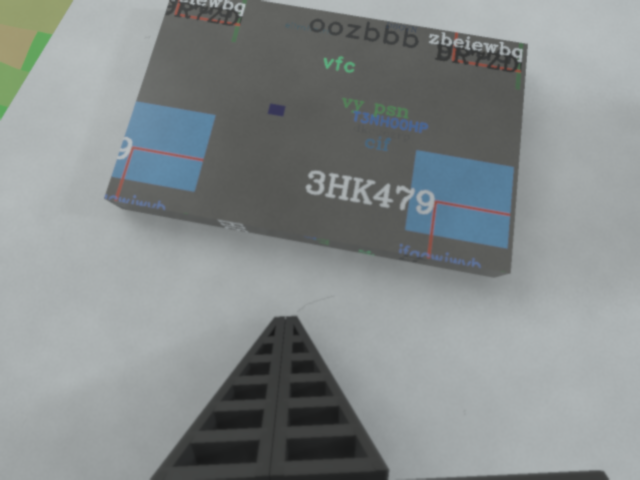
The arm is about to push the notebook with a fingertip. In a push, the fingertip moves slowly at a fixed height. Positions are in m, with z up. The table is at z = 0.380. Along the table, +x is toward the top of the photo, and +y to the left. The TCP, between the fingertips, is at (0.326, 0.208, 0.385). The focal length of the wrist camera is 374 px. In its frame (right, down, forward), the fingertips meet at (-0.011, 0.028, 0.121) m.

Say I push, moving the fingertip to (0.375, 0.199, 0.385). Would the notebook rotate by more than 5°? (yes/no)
no
